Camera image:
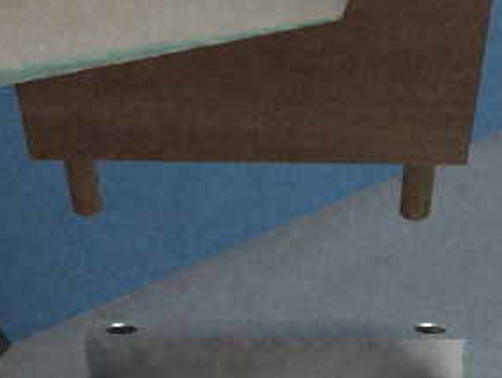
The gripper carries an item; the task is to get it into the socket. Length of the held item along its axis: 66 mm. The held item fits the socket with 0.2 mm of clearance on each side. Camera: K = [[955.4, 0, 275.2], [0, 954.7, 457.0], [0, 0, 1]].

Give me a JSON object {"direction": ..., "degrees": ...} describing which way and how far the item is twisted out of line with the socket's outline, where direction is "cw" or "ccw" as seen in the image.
{"direction": "cw", "degrees": 2}

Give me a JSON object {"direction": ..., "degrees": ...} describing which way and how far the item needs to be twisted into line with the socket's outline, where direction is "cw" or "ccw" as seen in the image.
{"direction": "ccw", "degrees": 2}

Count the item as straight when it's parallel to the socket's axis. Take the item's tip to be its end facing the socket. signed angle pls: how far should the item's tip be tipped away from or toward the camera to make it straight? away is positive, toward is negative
-22°

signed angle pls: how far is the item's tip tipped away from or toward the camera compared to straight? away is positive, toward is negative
+22°

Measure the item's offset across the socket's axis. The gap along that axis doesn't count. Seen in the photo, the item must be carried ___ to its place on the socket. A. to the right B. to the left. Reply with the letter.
A

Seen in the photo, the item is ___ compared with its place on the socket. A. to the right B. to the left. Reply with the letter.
B
